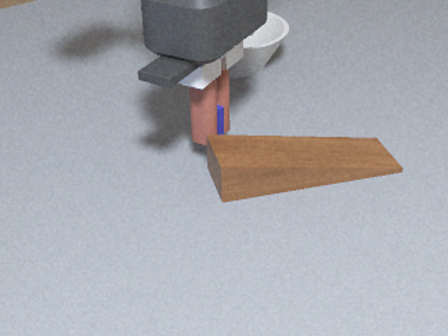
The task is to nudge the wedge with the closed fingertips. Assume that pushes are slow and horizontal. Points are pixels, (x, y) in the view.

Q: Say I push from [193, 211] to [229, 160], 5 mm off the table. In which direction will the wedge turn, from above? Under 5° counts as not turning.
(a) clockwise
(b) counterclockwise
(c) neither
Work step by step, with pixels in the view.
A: In the view, it goes mostly up.
The center of mass is at [281, 162].
The push's line passes left of the center of mass.
Pushing up, left of the center of mass, turns it clockwise.
Answer: a
